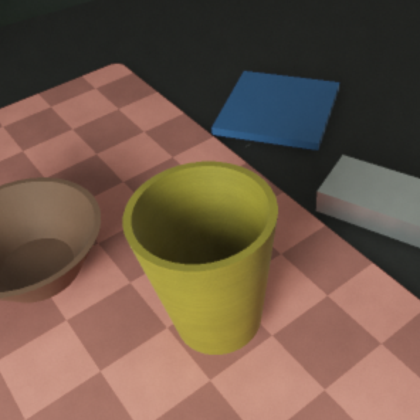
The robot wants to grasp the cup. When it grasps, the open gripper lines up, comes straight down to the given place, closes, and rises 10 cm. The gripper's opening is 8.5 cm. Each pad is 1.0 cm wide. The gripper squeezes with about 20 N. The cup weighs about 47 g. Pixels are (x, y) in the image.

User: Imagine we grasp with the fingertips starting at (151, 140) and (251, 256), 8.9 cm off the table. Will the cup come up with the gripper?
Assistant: No
